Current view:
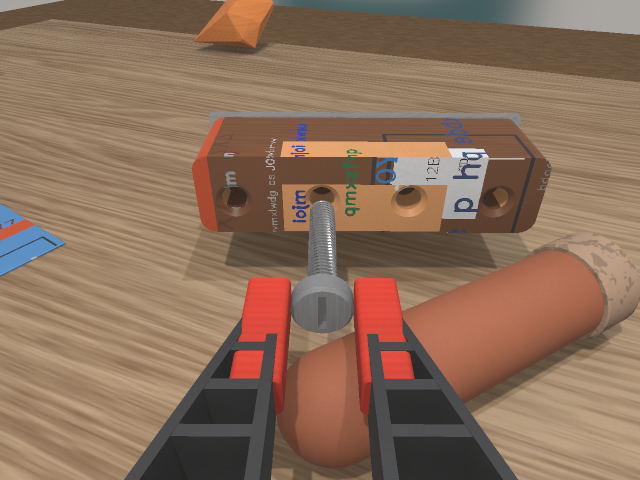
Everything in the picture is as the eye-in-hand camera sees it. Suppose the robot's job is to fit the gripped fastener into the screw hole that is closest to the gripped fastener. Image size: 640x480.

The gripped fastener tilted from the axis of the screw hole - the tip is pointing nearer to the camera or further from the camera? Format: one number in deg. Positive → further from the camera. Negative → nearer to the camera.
0
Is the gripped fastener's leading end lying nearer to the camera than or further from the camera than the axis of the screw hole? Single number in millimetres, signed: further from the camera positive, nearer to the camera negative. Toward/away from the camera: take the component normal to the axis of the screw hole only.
0.0
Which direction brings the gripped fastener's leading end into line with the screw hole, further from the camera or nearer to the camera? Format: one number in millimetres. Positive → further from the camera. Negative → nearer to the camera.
0.0
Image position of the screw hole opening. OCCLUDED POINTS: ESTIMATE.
(321, 201)
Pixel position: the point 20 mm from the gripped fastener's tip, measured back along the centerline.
(322, 247)
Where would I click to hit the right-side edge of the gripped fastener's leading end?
(334, 210)
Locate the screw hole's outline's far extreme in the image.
(321, 211)
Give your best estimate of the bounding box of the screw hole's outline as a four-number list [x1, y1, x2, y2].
[309, 189, 334, 211]
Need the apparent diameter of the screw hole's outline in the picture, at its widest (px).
25 px
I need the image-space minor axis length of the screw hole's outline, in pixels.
22 px
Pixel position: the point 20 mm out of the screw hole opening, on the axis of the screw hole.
(321, 235)
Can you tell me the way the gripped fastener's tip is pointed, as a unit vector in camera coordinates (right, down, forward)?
[0.00, -0.59, 0.81]
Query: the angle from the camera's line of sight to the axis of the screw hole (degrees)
30°
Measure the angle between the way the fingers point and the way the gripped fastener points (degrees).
0°
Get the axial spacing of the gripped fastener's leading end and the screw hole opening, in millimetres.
6.1 mm
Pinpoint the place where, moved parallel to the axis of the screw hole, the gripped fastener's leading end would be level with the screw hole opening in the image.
(322, 200)
